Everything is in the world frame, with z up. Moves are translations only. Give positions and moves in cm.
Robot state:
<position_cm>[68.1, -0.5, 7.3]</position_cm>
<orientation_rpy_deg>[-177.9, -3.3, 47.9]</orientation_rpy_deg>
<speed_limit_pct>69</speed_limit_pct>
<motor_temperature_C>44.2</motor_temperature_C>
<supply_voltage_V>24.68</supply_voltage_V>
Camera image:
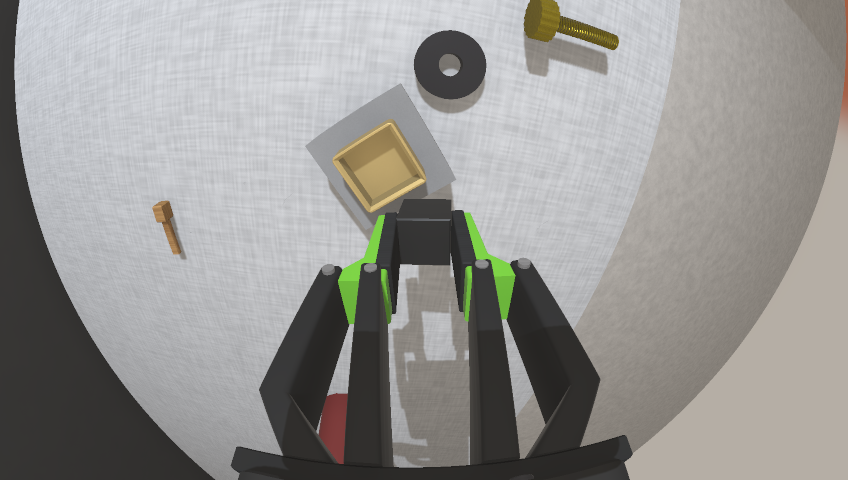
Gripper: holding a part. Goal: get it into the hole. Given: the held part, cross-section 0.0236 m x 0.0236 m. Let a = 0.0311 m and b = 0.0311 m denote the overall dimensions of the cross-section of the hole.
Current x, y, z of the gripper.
[68.1, -0.5, 7.3]
